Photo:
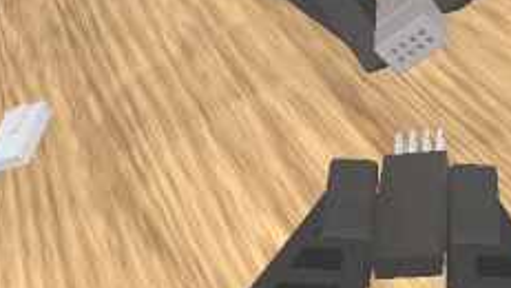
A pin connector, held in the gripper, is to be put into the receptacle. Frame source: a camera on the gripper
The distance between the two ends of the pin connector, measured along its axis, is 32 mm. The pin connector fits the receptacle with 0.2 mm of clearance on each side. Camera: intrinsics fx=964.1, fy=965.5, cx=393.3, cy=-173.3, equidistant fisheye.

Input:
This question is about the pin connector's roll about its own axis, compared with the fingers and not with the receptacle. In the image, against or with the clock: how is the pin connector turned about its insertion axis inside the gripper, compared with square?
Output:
against the clock
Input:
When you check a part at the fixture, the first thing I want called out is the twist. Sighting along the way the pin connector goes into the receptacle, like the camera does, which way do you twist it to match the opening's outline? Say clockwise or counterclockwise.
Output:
counterclockwise
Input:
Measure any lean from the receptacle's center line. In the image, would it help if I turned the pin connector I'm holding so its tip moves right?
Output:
No
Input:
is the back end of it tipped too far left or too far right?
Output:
left
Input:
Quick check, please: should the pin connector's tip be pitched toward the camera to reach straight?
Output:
No
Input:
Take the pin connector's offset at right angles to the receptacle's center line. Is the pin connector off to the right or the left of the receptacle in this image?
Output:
The right
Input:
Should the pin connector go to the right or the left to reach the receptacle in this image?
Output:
The left
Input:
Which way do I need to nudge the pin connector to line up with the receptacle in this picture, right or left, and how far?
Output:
Left, 1.7 mm
